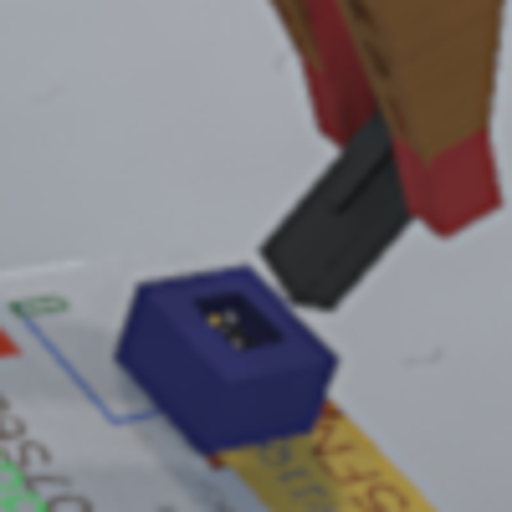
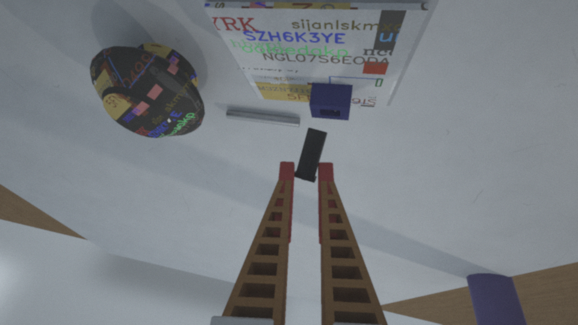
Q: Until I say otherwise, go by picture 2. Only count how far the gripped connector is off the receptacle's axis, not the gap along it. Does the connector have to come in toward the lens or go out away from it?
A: in

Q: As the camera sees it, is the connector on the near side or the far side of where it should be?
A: the far side

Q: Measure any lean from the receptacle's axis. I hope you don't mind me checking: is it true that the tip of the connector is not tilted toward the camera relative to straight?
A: No

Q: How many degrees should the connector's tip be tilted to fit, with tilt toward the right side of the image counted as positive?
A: -9°

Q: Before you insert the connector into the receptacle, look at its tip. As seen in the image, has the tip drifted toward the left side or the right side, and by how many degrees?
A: The right side, 9 degrees

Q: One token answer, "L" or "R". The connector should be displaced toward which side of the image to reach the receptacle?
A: R

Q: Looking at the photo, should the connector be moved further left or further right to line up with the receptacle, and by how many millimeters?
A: Further right, 4 mm
